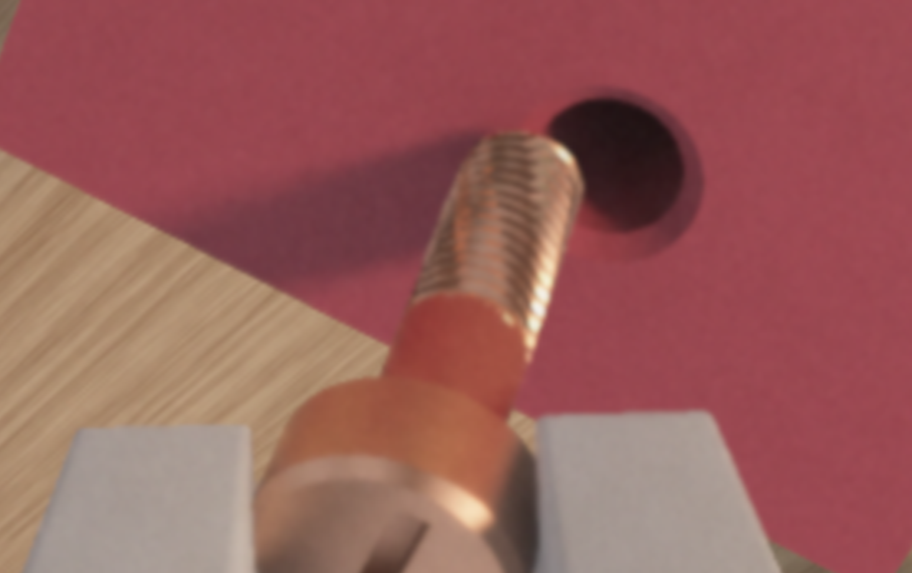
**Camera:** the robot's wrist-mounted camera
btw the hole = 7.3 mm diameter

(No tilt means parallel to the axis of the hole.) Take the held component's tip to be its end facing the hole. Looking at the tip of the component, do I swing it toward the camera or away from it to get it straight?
Away
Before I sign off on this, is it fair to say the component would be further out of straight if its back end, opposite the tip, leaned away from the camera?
Yes
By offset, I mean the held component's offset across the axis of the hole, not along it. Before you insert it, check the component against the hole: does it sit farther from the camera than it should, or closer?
Farther
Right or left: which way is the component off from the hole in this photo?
It's off to the left.
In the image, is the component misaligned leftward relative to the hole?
Yes
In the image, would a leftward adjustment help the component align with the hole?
No
